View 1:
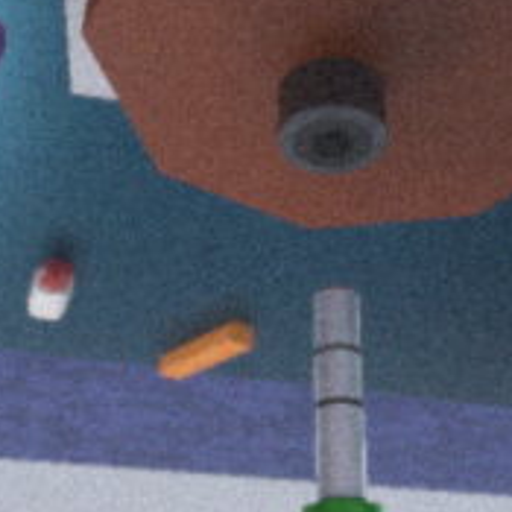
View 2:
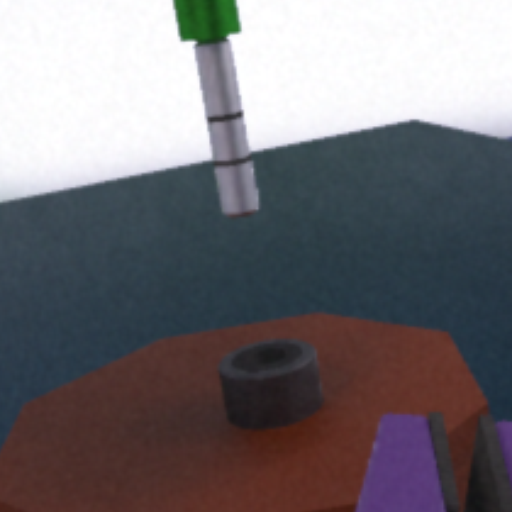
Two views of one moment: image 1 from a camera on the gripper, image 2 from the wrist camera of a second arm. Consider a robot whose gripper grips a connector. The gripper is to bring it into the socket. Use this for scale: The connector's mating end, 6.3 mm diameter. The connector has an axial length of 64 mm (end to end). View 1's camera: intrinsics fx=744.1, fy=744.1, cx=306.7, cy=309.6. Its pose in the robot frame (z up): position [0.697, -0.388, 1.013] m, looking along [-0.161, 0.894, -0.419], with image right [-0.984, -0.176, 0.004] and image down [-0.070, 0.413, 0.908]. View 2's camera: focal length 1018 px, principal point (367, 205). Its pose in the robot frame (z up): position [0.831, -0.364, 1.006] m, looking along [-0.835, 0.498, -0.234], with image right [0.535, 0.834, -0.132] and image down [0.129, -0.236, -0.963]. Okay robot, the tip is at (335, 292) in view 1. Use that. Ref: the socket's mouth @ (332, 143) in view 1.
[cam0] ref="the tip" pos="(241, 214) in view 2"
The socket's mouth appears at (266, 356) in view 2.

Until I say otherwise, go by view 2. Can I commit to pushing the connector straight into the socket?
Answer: Yes. It's lined up and straight, so guide it straight in.
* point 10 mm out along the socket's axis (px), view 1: (333, 197)
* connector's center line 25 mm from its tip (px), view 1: (341, 468)
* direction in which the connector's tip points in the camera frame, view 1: [-0.01, -0.91, 0.42]
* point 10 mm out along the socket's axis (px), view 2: (257, 303)
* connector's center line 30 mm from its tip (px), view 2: (211, 37)
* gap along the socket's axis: 26 mm
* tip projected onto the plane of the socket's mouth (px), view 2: (265, 357)
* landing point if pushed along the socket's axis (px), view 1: (332, 143)
